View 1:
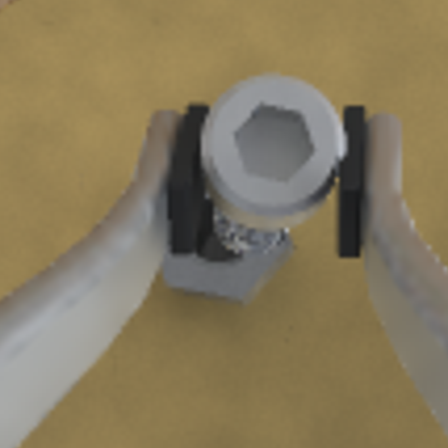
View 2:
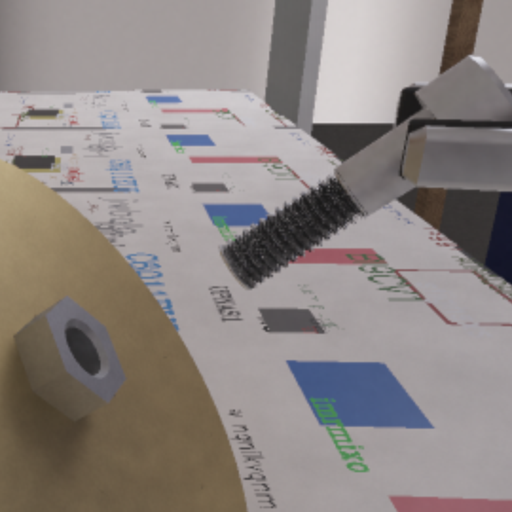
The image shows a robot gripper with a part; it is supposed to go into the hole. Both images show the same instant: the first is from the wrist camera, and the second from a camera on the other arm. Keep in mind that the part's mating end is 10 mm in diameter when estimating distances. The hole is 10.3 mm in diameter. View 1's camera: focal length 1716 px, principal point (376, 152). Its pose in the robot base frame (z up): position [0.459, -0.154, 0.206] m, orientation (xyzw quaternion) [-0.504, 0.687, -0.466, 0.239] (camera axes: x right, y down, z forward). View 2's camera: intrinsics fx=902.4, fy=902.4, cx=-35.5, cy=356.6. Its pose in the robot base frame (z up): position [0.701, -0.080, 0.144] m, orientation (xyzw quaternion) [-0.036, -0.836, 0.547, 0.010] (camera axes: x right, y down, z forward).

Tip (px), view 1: (251, 220)
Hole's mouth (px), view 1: (217, 227)
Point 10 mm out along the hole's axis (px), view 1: (210, 215)
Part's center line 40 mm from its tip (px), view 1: (269, 158)
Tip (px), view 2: (234, 268)
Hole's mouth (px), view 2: (87, 348)
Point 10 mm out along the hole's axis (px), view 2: (129, 322)
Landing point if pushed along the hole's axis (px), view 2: (108, 343)
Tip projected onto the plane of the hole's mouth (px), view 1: (267, 254)
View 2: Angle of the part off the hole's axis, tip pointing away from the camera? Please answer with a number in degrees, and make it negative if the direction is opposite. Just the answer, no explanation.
-7
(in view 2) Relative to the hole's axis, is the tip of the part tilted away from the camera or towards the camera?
Towards
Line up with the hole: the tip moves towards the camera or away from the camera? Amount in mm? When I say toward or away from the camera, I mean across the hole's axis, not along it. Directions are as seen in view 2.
Towards, 8.4 mm
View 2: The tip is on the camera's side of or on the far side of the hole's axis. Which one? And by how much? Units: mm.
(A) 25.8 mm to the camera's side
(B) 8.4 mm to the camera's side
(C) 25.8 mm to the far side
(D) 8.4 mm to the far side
D
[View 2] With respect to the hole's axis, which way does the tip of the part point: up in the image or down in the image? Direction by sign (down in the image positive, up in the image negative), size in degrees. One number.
2
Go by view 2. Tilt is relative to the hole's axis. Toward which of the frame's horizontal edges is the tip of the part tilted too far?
Toward the bottom edge
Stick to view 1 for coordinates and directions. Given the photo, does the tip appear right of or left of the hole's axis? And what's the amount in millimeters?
Right, 7.5 mm
